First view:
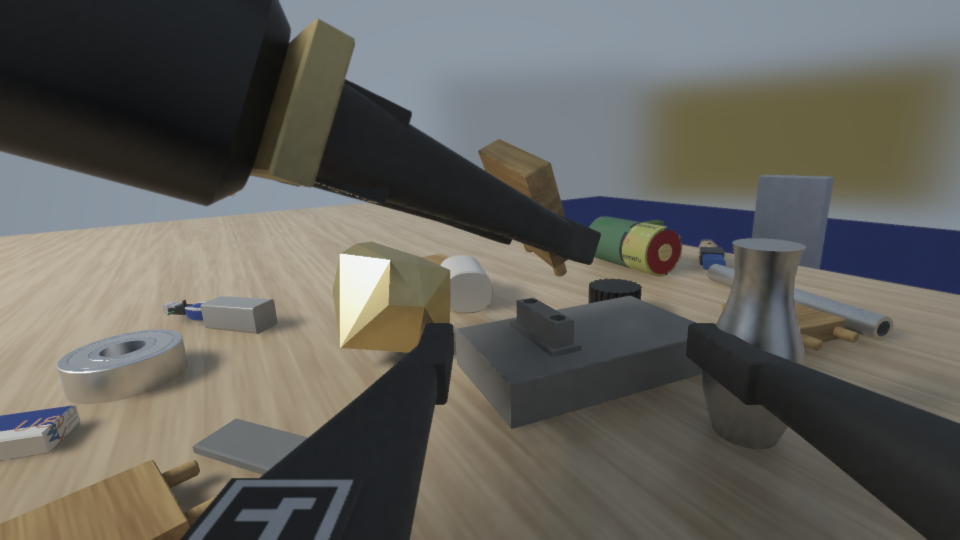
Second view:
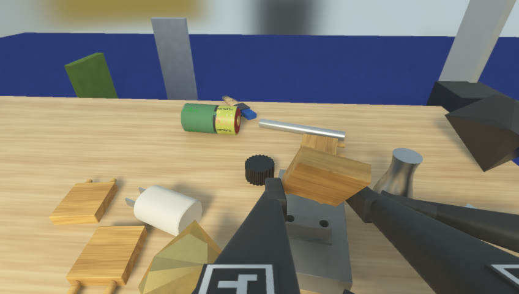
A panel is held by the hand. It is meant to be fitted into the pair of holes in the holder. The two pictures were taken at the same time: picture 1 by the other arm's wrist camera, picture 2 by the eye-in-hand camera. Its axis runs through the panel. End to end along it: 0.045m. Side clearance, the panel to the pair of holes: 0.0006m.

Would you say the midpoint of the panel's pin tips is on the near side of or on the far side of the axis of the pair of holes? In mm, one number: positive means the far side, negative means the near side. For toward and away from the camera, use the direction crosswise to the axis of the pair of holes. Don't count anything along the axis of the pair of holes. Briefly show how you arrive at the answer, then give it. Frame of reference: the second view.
The second view: leading end at (304, 195), pair of holes at (306, 220)
The first view: leading end at (545, 261), pair of holes at (543, 309)
Let g be the gap along the axis, d the offset away from the second view's camera, and s the offset to the right in the second view
s ≈ -3.6 mm
In the second view it looks 13.6 mm out along the axis: 0.66 g + 0.75 d + 0.01 s = 13.6
In the first view it looks 18.0 mm out along the axis: 0.94 g + 0.16 d - 0.3 s = 18.0
Solving: g = 17.5 mm, d = 2.8 mm
So: 2.8
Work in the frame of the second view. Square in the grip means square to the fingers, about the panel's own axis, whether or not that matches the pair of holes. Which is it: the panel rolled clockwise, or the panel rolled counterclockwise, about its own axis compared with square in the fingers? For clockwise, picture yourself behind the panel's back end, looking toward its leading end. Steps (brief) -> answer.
Across its leading end, its midline runs from (283, 189) to (324, 201)
Square in the fingers, that would run from (283, 194) to (324, 196)
So it's rolled about 14° clockwise
So: clockwise
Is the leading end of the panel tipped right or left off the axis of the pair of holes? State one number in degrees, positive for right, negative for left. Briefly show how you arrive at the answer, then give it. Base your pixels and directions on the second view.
Leading end at (304, 195)
30 mm back along its center line: (323, 176)
If it were straight, that would be at (309, 153)
The difference has a component of 16.4 px right
At about 2.06 px/mm, that's 16.4 / 2.06 = 8.0 mm
Its back end leans asin(8.0 / 30) = 15° that way, so its leading end points left
So: -15
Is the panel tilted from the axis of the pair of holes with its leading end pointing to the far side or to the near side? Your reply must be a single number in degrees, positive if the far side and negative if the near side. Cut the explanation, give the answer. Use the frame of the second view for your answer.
25
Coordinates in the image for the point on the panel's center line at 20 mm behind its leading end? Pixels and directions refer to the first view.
(531, 218)
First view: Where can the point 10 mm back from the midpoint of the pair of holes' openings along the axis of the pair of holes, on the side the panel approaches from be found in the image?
(543, 283)
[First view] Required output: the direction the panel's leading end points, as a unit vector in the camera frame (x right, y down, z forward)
[0.33, 0.73, 0.59]
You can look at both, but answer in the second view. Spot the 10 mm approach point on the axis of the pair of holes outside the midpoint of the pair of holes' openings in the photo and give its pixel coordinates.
(308, 209)
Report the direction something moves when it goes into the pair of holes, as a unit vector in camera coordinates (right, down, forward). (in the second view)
[0.00, 0.84, 0.55]
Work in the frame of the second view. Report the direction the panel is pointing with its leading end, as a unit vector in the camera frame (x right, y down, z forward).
[-0.15, 0.47, 0.87]
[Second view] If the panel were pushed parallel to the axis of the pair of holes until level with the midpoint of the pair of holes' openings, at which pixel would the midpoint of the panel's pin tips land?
(301, 216)
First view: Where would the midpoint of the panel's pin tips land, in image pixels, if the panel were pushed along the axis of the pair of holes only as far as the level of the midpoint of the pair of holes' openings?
(545, 305)
